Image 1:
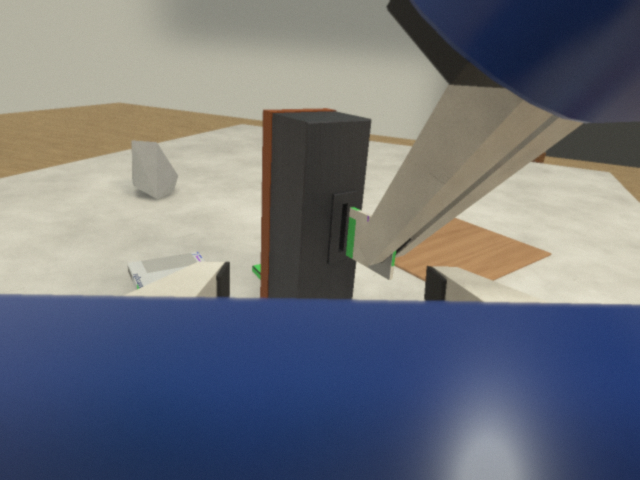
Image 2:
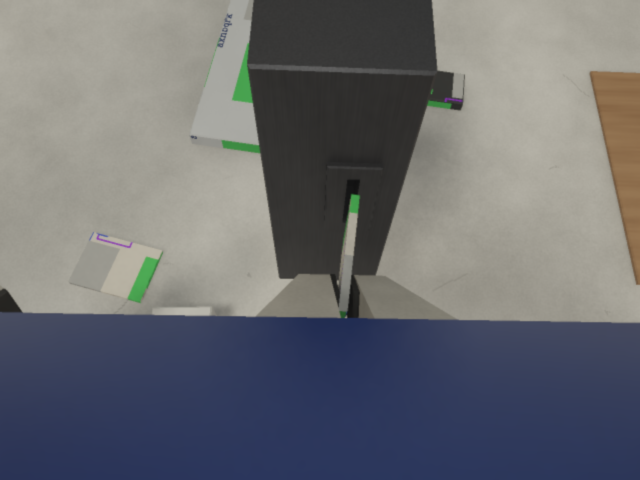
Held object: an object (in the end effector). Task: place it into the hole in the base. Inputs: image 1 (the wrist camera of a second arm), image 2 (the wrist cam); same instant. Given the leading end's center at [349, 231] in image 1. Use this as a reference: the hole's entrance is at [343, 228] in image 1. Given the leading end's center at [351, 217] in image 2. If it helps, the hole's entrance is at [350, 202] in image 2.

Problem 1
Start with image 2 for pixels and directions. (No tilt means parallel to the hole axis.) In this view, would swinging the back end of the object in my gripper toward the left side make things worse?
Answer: Yes
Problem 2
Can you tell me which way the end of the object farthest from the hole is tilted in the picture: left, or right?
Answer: Left
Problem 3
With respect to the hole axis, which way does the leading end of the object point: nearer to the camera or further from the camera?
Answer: further
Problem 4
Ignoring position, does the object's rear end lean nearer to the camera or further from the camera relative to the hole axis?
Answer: nearer
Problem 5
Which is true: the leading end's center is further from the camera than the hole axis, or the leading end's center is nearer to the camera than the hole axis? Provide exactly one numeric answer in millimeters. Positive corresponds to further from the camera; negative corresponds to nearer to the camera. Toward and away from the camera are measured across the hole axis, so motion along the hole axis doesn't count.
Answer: 0.1
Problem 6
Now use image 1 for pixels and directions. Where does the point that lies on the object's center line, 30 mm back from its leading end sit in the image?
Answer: [391, 252]
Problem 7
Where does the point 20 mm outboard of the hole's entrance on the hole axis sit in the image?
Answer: [371, 242]
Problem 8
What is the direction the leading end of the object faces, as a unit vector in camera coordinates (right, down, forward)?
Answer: [-0.54, -0.32, 0.78]
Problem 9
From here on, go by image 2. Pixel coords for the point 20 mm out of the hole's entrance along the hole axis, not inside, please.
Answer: [350, 269]
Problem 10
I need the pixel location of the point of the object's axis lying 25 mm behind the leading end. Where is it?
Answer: [341, 301]
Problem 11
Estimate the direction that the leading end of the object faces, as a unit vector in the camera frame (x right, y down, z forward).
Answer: [0.11, -0.89, 0.45]
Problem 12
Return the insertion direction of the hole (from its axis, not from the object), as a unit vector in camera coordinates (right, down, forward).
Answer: [0.02, -0.91, 0.41]
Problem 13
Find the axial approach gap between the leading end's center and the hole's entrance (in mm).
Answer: 4.5 mm
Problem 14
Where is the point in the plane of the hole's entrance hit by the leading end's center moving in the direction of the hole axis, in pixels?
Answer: [351, 202]
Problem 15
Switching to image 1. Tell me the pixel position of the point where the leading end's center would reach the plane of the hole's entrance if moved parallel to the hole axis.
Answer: [343, 228]
